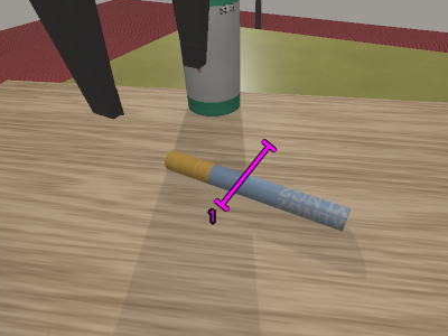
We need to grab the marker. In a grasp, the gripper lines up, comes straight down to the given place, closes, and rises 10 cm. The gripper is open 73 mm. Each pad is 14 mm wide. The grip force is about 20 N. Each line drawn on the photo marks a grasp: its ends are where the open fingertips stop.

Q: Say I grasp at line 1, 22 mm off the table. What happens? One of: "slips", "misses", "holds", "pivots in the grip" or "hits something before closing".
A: misses
